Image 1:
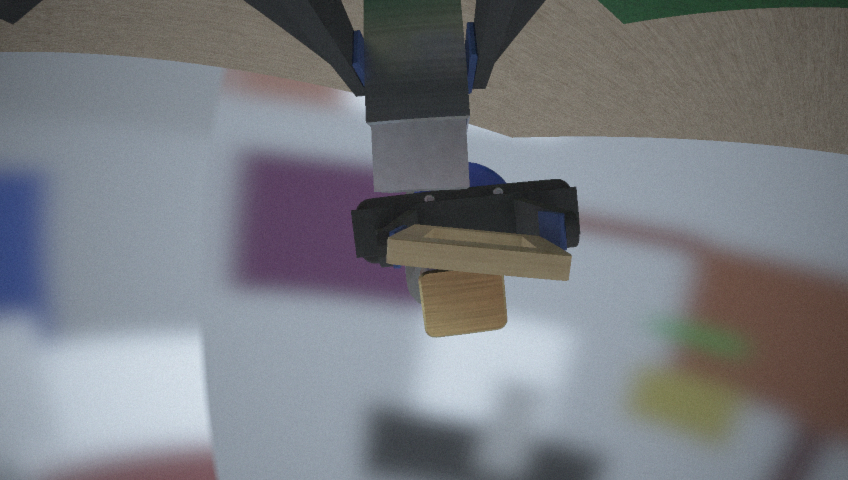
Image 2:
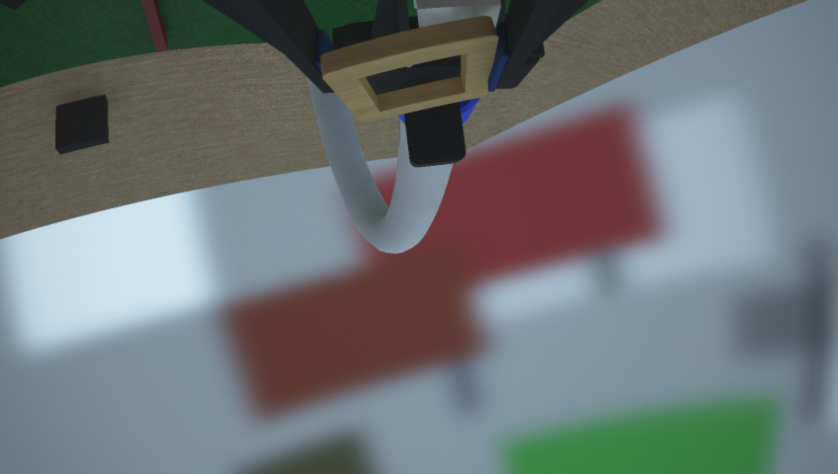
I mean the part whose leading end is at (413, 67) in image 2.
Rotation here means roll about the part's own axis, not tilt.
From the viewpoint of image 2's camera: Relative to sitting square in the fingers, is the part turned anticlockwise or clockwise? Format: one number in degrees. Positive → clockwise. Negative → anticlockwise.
-3
